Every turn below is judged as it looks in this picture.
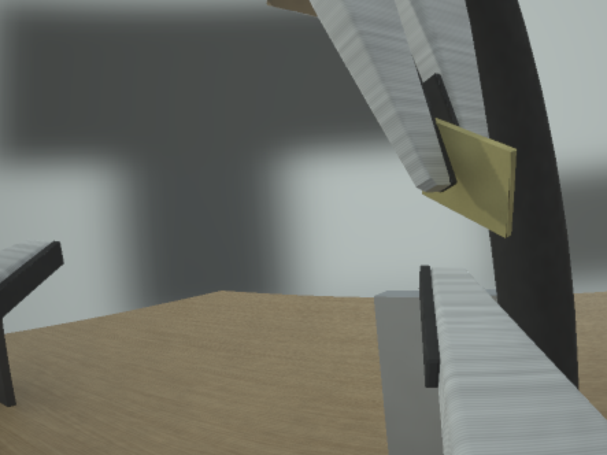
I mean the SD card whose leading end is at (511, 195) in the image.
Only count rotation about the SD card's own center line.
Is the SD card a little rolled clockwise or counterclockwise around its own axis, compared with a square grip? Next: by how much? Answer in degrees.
counterclockwise, 20°
